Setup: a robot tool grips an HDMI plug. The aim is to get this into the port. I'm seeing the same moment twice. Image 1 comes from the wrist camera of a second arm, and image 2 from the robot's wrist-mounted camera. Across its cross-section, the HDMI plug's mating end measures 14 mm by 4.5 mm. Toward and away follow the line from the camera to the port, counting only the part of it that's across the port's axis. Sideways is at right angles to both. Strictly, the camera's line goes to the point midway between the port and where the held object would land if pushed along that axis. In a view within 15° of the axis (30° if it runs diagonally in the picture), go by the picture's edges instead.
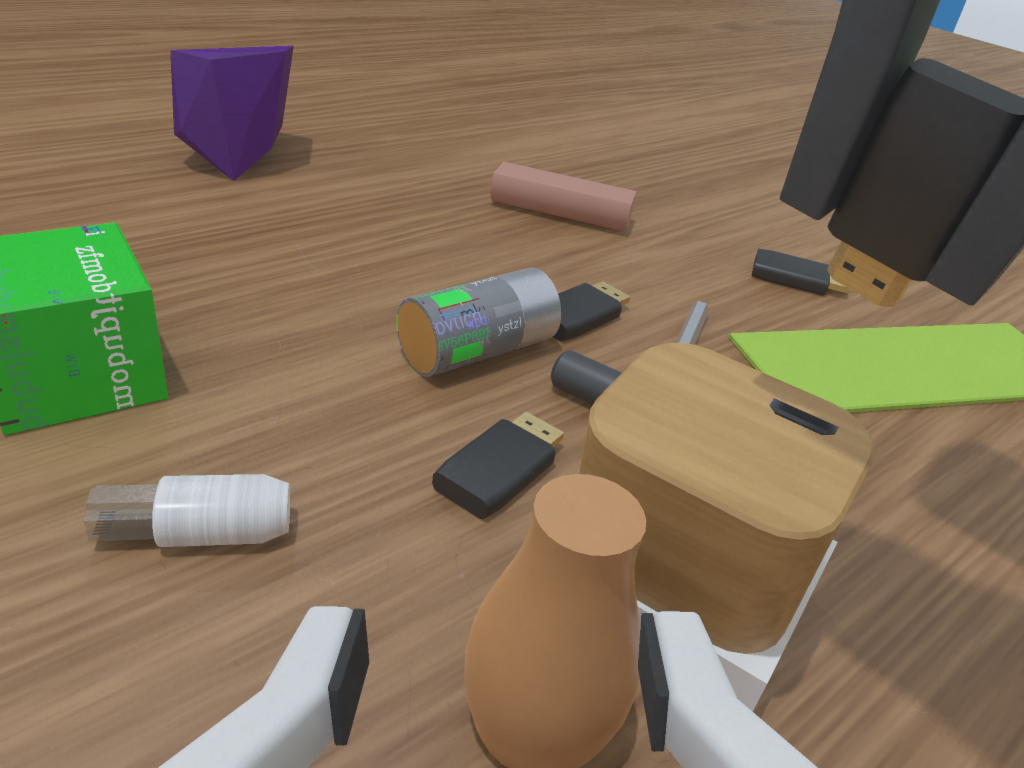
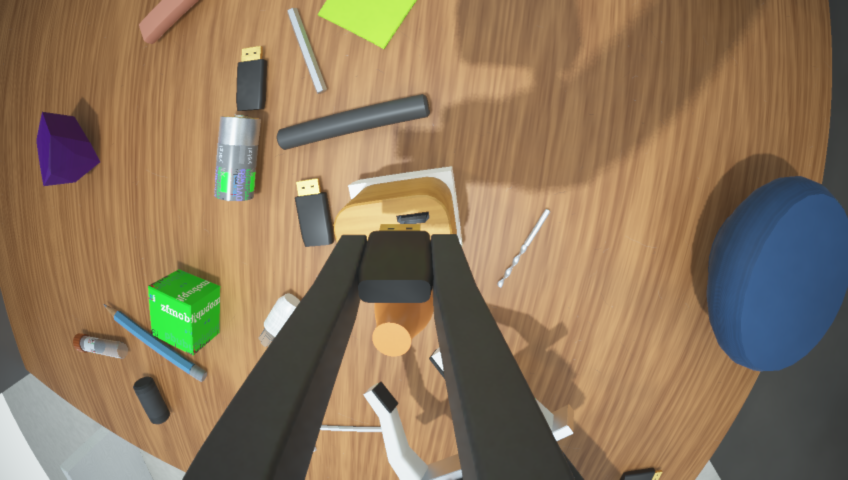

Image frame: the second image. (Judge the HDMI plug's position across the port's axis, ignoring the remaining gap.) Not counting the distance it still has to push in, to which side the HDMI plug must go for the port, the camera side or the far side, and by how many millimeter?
To the far side, 4.9 mm.

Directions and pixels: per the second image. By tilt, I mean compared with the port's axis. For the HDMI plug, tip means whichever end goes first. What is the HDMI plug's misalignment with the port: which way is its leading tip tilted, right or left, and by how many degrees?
Left, 7 degrees

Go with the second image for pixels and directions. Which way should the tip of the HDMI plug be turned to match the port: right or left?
Right

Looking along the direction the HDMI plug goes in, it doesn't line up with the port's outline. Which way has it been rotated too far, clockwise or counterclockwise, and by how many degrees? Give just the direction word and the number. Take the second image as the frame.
clockwise 9

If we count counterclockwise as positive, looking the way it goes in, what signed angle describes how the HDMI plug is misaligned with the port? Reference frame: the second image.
-9°

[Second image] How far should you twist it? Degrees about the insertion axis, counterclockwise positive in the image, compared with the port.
+9

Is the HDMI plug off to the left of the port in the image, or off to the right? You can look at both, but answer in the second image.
It's off to the left.

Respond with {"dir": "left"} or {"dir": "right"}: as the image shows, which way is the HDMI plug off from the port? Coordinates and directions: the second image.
{"dir": "left"}
